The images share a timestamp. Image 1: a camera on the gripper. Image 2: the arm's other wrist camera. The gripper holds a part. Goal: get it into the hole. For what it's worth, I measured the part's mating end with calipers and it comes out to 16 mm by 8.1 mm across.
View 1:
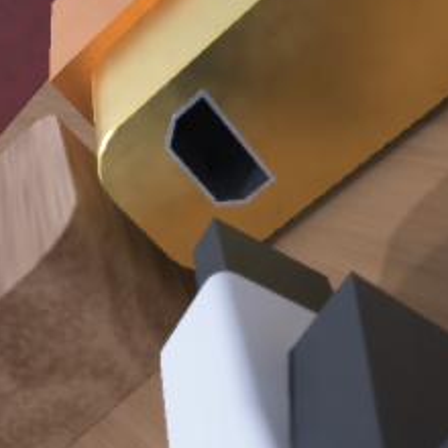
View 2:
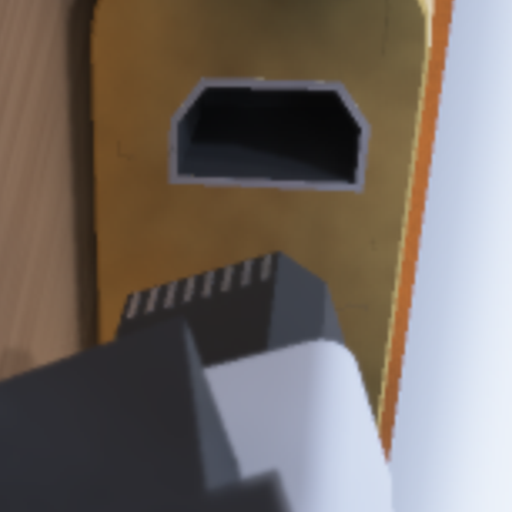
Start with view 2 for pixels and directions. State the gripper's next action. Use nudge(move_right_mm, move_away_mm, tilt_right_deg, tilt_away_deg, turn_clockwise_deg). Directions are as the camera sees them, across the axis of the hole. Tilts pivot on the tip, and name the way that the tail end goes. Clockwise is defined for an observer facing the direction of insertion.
nudge(-0.1, 0.0, -2, 1, 20)
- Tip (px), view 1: [253, 273]
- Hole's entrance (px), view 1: [215, 157]
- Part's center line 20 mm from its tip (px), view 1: [282, 371]
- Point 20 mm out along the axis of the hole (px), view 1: [236, 220]
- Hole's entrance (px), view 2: [267, 134]
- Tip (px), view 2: [219, 320]
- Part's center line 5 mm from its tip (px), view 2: [213, 356]
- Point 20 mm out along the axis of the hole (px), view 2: [241, 234]
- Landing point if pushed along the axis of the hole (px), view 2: [269, 134]
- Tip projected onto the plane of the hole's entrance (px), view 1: [215, 156]
